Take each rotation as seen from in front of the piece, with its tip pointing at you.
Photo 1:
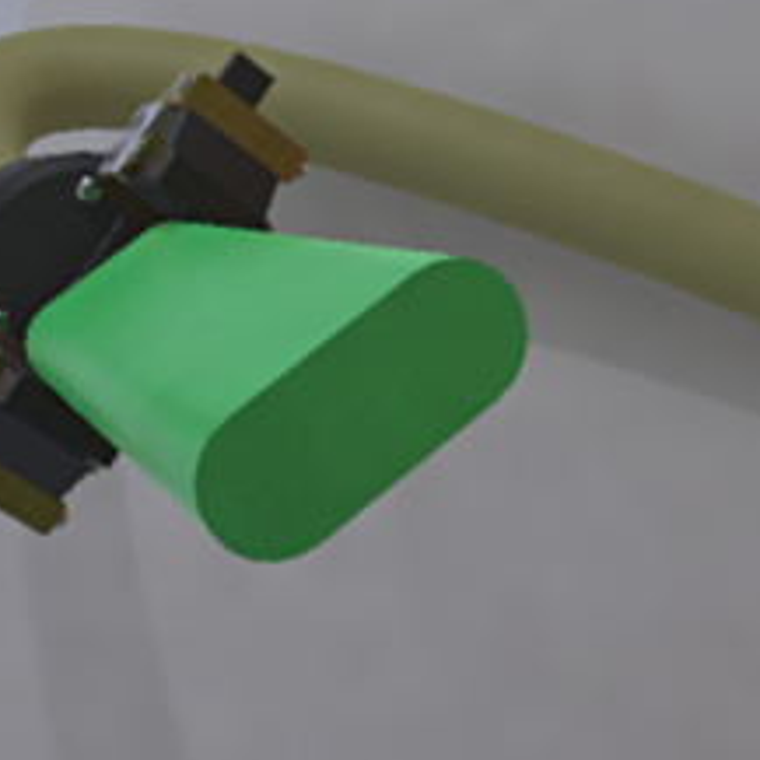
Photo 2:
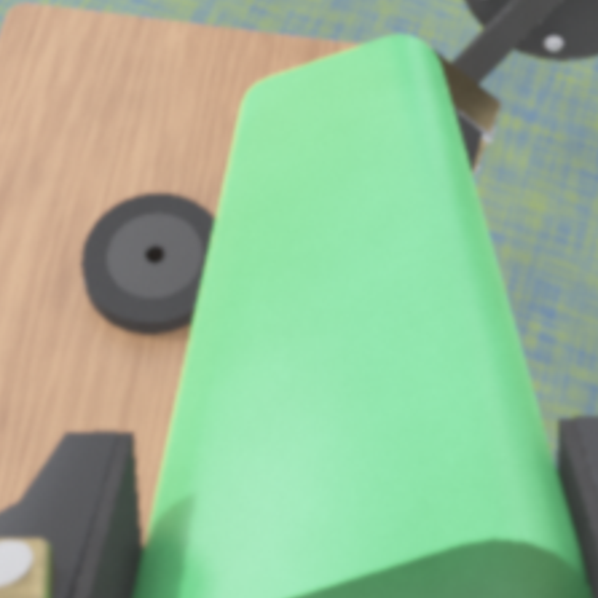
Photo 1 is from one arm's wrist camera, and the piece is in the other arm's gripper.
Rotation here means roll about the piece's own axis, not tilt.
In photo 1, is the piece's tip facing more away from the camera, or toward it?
Toward

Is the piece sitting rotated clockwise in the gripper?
Yes
